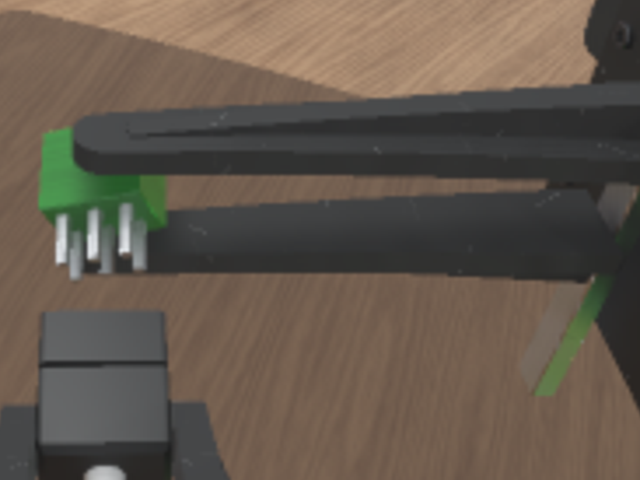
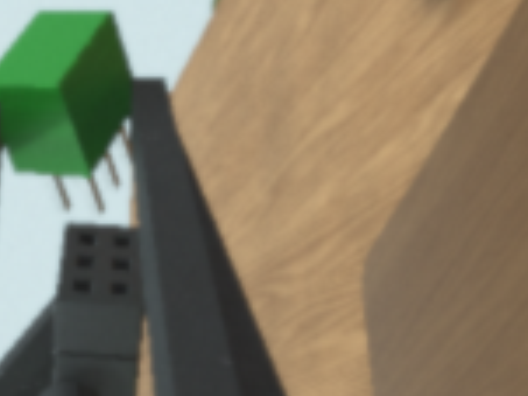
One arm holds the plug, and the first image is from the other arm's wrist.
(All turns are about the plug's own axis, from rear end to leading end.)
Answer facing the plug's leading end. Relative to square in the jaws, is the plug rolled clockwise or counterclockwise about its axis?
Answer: Counterclockwise
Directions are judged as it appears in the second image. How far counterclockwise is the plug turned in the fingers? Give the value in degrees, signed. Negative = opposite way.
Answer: -26
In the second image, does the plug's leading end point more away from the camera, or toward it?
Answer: Away
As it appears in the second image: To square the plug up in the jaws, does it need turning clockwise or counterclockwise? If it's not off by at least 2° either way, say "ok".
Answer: Counterclockwise
